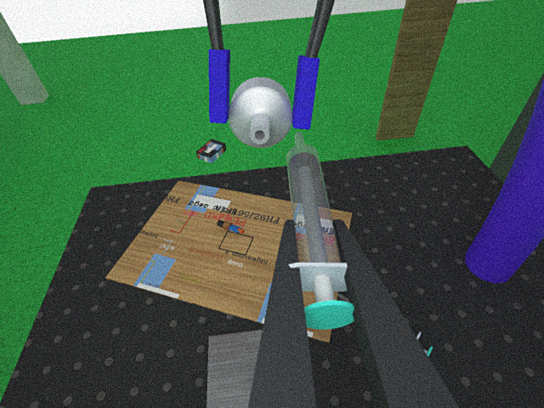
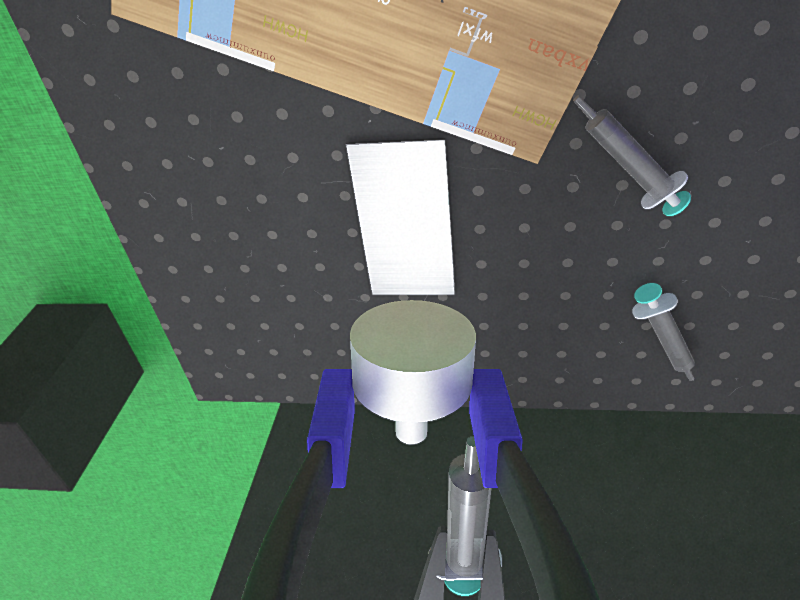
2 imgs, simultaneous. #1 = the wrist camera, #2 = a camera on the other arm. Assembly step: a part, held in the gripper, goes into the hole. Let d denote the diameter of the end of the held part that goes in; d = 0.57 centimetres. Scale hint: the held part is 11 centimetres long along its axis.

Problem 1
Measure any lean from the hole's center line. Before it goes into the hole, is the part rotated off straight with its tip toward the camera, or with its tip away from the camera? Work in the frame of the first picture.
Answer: It's rotated with its tip toward the camera.
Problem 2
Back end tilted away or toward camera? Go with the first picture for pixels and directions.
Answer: away
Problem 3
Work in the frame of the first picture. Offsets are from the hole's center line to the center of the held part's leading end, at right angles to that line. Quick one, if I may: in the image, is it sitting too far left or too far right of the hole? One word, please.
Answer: right
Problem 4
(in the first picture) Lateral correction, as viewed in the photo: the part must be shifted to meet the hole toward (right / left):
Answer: Left
